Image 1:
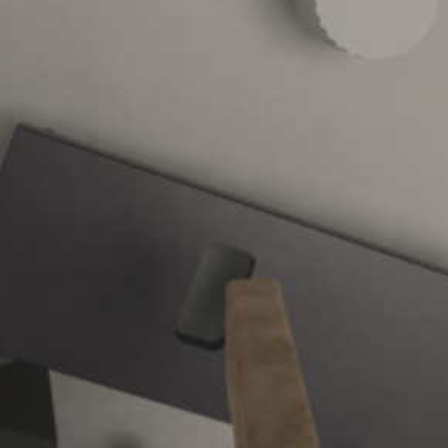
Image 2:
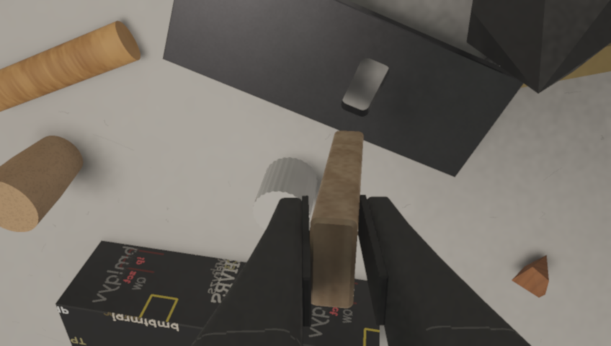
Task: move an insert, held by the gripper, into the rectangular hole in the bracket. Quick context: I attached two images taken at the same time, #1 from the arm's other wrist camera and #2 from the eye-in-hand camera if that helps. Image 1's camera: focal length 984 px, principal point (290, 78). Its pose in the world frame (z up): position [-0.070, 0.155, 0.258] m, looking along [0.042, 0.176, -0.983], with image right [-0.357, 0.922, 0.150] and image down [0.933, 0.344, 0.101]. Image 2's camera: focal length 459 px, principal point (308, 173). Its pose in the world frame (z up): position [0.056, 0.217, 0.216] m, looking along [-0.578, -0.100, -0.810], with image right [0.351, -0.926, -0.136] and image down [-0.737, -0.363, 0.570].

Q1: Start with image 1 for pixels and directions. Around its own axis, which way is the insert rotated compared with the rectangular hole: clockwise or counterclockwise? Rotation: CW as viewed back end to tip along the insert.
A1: Counterclockwise
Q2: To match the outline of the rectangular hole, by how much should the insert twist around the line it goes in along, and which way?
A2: Clockwise, 22°.
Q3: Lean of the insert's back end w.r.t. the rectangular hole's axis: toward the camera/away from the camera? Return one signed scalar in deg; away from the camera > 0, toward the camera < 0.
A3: 13
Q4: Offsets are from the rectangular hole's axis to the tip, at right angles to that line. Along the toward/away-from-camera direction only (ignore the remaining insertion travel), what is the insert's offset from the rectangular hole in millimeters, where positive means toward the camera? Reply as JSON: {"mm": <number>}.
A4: {"mm": 6.1}
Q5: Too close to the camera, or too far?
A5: Too close.
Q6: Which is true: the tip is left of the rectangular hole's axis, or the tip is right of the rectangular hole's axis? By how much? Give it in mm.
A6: Right, 5.0 mm
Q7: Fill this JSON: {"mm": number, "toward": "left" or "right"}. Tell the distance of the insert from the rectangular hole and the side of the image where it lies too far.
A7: {"mm": 5.0, "toward": "right"}
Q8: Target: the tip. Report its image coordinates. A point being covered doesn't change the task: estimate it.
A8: (251, 329)
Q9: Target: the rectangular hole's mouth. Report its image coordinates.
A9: (215, 297)
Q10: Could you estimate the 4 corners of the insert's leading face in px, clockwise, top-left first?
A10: (229, 282), (273, 279), (272, 373), (229, 376)
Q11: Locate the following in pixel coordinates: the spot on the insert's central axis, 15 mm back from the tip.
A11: (261, 383)
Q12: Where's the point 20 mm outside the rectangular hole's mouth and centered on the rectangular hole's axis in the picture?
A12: (223, 330)
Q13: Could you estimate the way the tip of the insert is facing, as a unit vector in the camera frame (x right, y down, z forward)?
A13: [-0.14, -0.33, 0.93]
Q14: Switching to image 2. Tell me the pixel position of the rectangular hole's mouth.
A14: (364, 88)
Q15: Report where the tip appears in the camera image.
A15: (347, 161)
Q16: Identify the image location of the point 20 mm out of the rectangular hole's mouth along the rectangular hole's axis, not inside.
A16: (362, 113)
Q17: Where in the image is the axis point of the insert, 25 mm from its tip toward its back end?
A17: (342, 194)
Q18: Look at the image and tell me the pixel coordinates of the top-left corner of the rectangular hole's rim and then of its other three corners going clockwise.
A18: (363, 55), (392, 68), (365, 118), (338, 107)
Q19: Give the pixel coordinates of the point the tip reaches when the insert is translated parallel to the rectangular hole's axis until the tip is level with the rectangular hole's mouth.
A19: (354, 105)
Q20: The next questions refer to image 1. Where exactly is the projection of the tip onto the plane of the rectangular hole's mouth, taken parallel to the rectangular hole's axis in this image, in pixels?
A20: (230, 263)
